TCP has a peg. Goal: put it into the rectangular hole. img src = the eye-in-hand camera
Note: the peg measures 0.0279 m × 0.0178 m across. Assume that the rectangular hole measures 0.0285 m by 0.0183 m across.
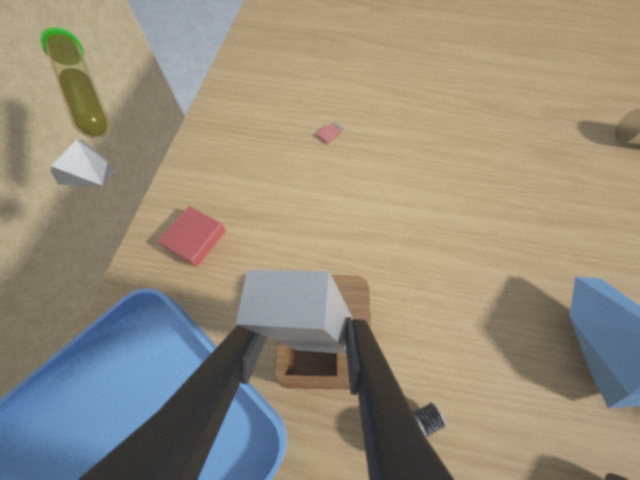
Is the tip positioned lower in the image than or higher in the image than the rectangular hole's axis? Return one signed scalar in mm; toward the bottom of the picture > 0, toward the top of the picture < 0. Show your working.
Tip at x=325, y=334, rectangular hole at x=311, y=357
Gap along the axis ≈ 15.6 mm
Pushed straight in, it lands at x=324, y=337
Its miss has a component of 20.0 px toward the top of the picture
Scale that way ≈ 1.9 px/mm
Offset = 20.0 / 1.9 = 10.5 mm
So: -10.5
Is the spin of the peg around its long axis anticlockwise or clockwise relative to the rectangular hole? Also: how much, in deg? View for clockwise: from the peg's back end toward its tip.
clockwise, 4 deg
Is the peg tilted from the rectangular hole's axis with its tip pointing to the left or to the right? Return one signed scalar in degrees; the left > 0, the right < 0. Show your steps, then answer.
Tip at x=325, y=334
50 mm back along its center line: x=299, y=312
If it were straight, that would be at x=328, y=315
The difference has a component of 29.2 px to the left
At about 2.71 px/mm, that's 29.2 / 2.71 = 10.8 mm
Its back end leans asin(10.8 / 50) = 12° that way, so its tip points to the right
So: -12
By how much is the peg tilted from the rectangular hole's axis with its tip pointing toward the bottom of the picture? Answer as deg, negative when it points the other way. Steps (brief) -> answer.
Tip at x=325, y=334
50 mm back along its center line: x=299, y=312
If it were straight, that would be at x=328, y=315
The difference has a component of 3.8 px toward the top of the picture
At about 2.74 px/mm, that's 3.8 / 2.74 = 1.4 mm
Its back end leans asin(1.4 / 50) = 2° that way, so its tip points toward the bottom of the picture
So: +2
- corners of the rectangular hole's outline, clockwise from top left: x=286, y=339, x=337, y=340, x=337, y=376, x=284, y=375
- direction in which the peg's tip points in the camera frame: [0.20, 0.44, 0.87]
